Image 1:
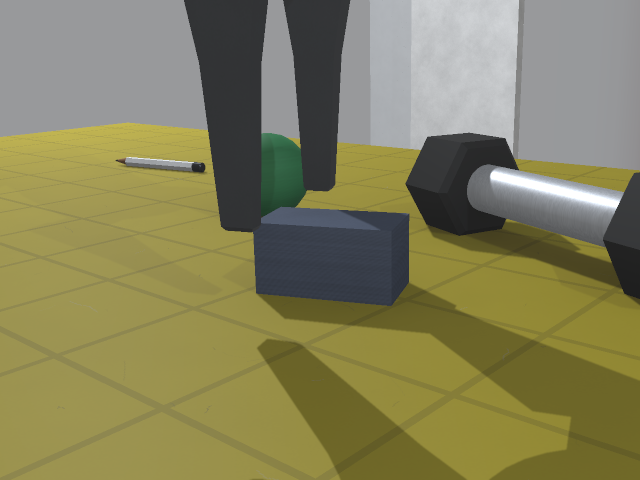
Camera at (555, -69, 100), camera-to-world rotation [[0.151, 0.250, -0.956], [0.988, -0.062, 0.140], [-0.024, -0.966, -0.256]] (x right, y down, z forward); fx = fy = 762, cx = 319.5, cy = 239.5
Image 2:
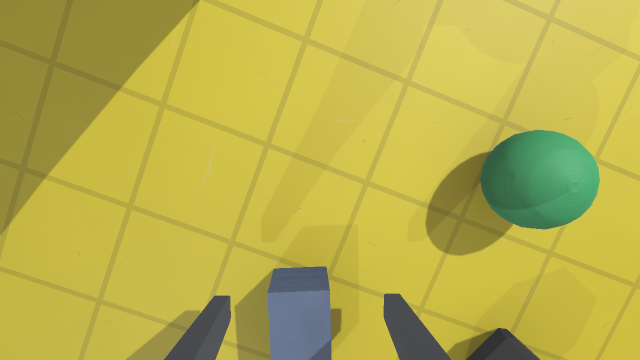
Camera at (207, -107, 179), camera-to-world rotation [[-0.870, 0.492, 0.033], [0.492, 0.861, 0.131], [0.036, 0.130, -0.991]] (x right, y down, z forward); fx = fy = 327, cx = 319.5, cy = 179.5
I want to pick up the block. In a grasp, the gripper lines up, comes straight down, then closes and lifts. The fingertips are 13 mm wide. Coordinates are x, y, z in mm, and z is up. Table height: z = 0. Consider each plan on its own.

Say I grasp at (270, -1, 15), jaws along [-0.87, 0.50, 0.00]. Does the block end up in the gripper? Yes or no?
Yes

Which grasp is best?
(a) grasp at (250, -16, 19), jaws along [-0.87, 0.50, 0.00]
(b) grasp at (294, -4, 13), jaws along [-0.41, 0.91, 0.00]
(a)

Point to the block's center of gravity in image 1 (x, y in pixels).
(332, 253)

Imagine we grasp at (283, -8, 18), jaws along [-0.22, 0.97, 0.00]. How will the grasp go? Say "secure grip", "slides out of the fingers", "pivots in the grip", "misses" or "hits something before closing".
slides out of the fingers

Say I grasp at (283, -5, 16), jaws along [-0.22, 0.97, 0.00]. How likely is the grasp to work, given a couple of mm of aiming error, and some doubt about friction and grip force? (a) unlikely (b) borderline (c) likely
a

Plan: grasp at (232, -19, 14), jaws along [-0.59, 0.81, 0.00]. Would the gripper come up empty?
Yes.

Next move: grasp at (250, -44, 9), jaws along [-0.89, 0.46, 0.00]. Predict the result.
It's held firmly, and lifts cleanly.

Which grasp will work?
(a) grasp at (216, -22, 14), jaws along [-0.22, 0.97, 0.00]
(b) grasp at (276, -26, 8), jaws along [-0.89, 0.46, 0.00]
(b)

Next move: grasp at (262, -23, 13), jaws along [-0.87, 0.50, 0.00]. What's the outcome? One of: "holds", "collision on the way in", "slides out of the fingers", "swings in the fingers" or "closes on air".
holds

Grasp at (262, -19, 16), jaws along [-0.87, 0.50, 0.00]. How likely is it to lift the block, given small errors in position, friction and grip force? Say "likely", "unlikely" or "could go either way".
likely
